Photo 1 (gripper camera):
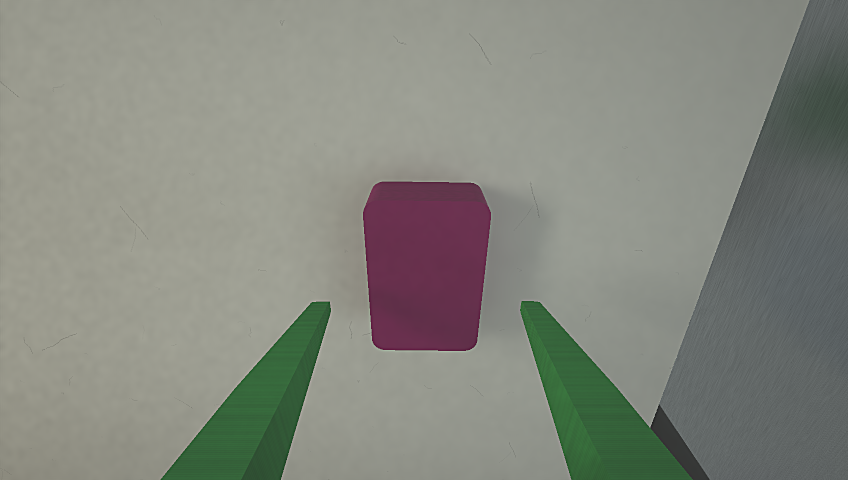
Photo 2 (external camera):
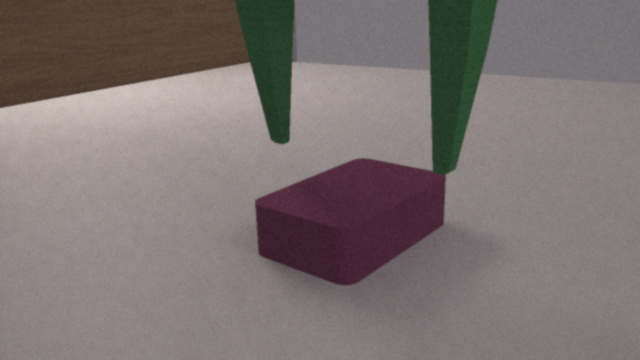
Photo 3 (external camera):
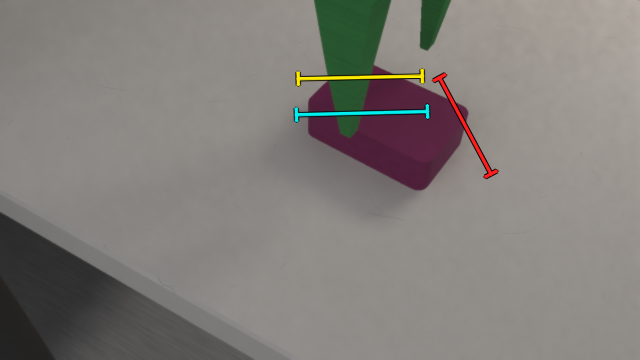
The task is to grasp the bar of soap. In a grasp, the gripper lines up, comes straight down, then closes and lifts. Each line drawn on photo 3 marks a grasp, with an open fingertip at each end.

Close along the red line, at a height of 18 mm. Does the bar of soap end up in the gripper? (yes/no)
no
